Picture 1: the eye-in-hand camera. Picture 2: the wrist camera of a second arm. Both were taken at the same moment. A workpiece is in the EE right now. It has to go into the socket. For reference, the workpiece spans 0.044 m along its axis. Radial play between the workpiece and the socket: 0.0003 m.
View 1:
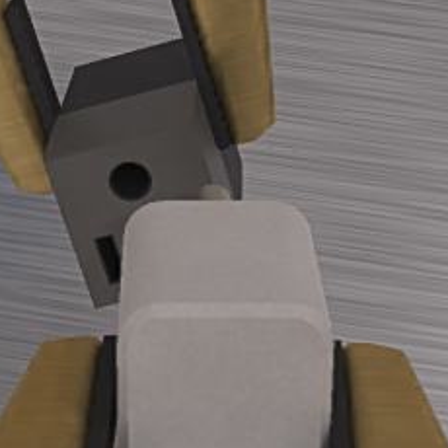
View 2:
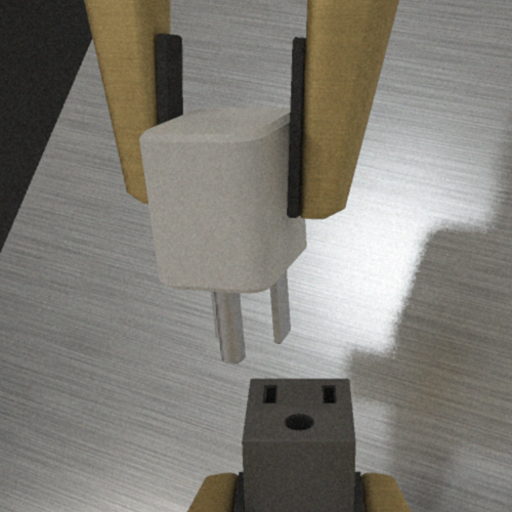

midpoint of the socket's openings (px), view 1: (142, 217)
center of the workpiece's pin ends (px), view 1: (211, 239)
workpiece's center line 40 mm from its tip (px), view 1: (223, 402)
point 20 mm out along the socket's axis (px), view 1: (131, 282)
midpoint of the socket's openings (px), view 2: (299, 406)
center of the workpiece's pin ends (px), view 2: (244, 346)
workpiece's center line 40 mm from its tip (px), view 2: (225, 145)
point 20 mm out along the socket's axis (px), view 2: (299, 320)
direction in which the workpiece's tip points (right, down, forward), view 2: [0.05, 0.91, 0.42]
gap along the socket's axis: 1.4 cm
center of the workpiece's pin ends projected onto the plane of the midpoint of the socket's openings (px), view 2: (247, 408)
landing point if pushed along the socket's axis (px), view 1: (214, 195)
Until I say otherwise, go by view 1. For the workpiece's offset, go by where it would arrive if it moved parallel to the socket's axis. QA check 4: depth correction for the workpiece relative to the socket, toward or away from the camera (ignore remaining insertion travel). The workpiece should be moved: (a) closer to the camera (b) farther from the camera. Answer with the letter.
b
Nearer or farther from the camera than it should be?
nearer
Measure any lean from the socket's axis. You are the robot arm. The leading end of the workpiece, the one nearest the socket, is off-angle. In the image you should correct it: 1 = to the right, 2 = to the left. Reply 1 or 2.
1
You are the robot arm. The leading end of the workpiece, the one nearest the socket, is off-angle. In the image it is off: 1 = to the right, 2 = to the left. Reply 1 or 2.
2
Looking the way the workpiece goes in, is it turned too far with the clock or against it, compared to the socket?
With it
